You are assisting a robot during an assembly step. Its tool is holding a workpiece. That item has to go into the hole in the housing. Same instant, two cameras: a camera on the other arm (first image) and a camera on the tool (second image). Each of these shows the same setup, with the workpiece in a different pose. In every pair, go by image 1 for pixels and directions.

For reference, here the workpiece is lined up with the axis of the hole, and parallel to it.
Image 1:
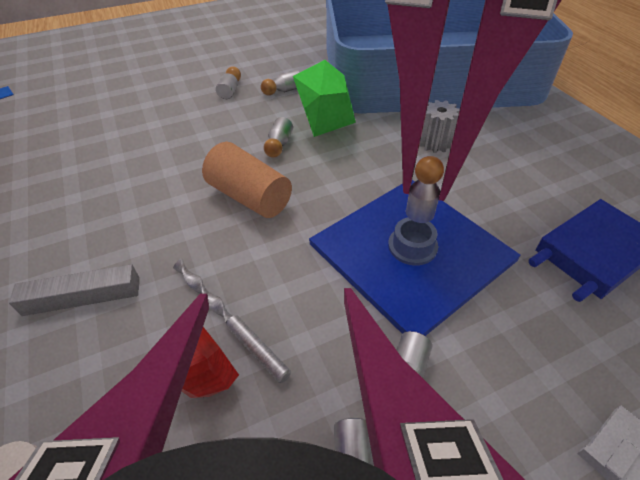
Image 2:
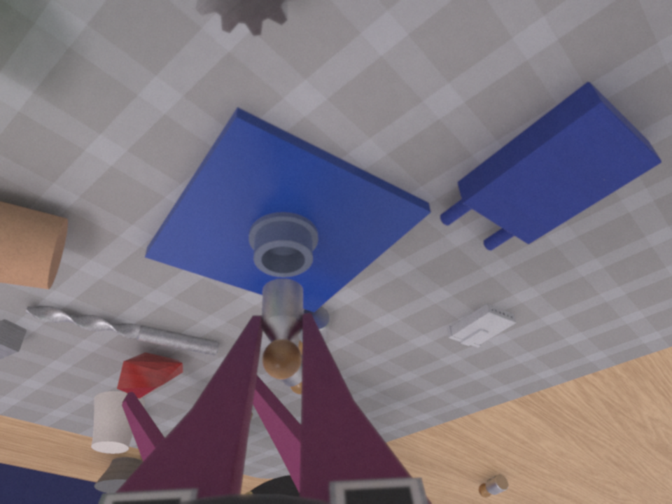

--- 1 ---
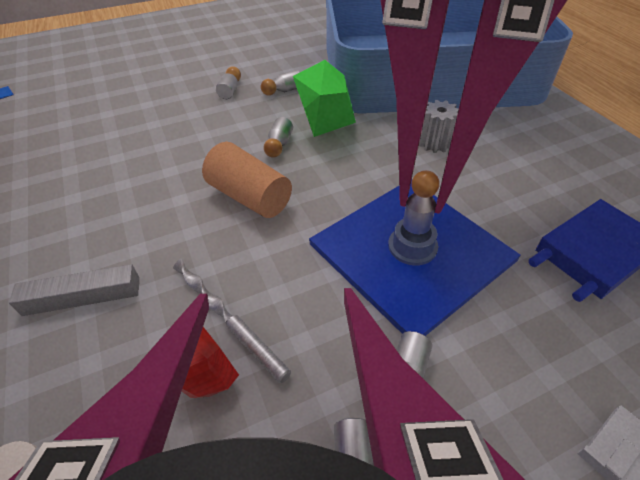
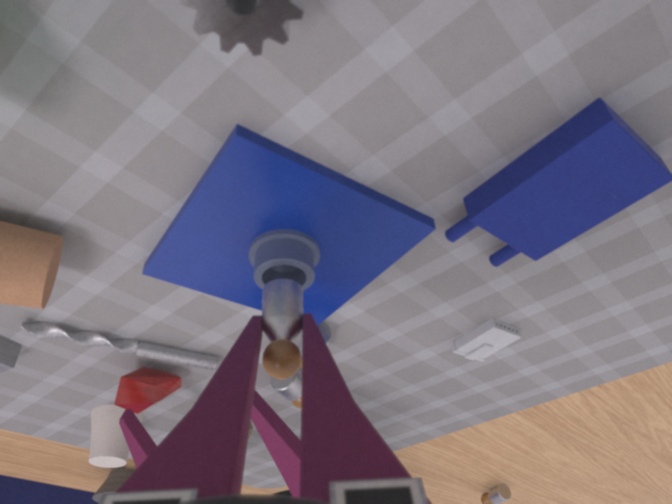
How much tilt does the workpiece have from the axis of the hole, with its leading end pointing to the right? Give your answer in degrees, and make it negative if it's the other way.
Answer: 0
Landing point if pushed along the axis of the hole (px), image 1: [415, 231]

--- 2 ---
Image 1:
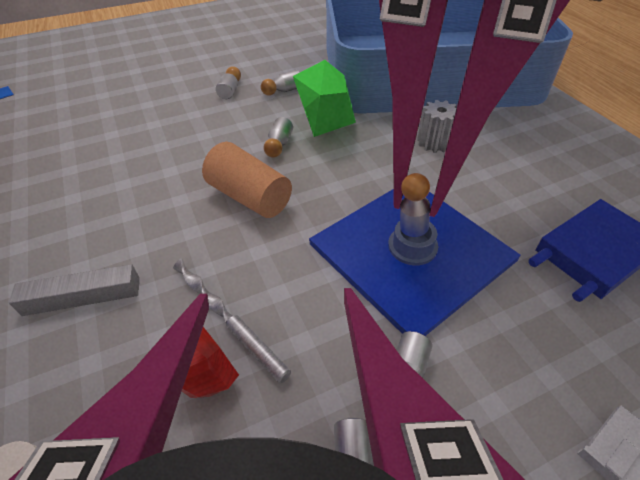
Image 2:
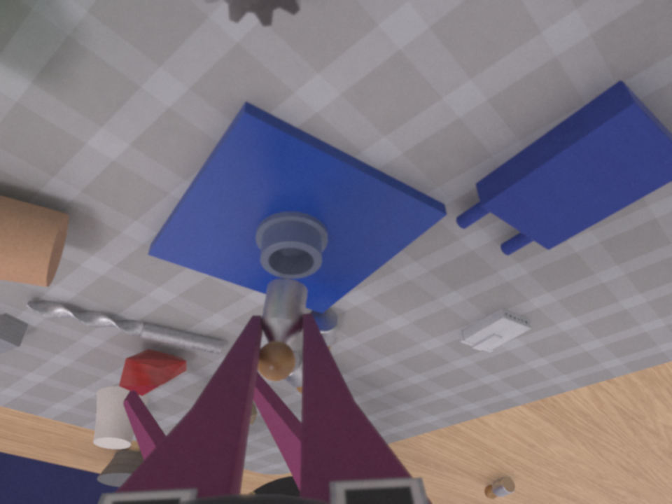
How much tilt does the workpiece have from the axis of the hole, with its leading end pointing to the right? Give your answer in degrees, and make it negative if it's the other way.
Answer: 7
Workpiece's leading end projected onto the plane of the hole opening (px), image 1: [412, 237]

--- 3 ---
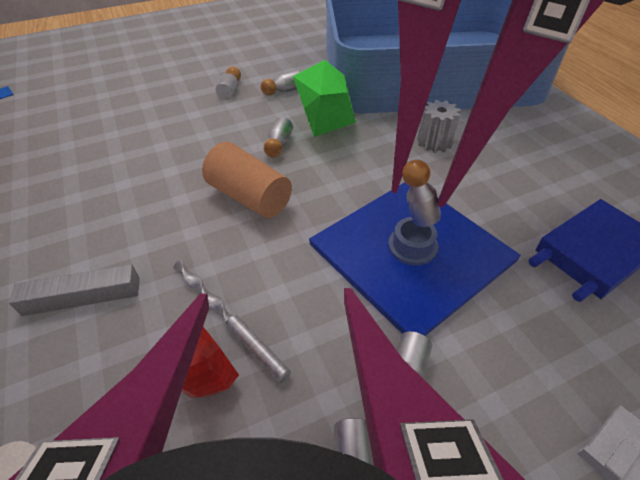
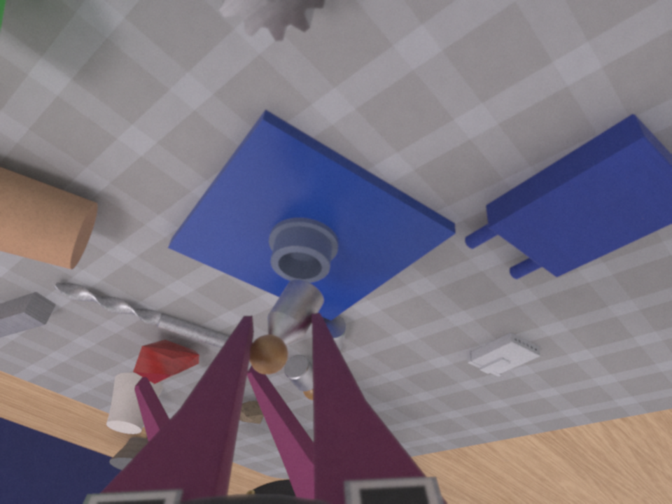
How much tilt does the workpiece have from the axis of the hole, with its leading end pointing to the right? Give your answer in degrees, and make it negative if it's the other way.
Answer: 20
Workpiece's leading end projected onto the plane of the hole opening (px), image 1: [423, 233]

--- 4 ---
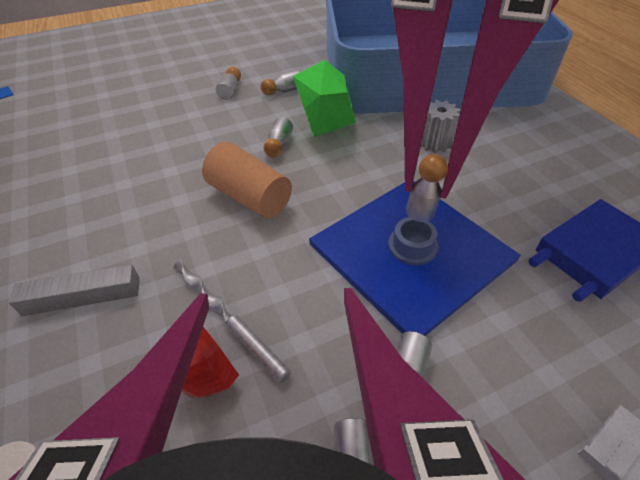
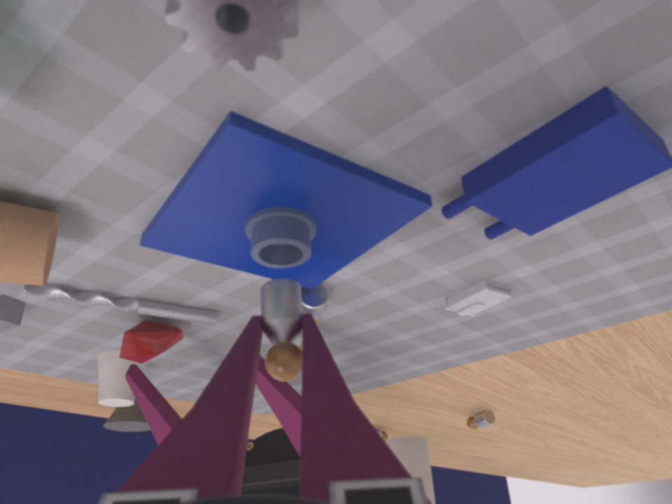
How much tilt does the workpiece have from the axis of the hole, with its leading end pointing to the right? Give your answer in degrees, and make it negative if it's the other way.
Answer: -3
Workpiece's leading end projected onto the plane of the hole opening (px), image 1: [415, 231]
